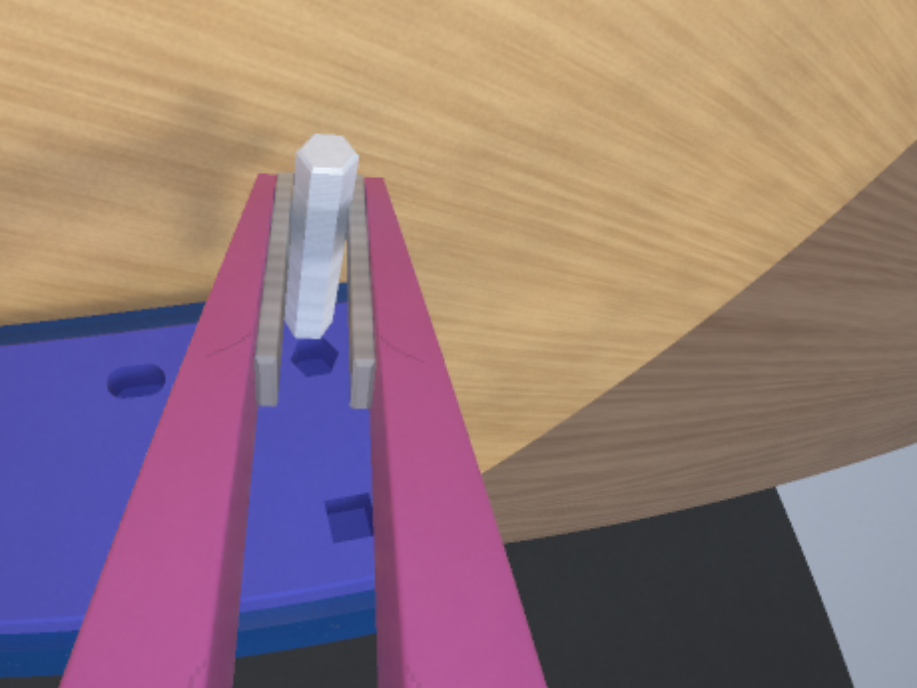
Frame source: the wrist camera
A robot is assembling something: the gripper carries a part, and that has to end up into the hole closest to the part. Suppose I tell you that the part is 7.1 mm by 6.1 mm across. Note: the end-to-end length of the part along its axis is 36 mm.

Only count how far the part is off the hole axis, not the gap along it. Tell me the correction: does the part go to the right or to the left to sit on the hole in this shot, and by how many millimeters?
To the right, 1.4 millimeters
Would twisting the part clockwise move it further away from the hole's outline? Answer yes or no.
Yes
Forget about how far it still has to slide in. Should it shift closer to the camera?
No
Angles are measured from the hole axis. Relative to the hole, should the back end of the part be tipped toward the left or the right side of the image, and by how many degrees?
Toward the left side, 2 degrees
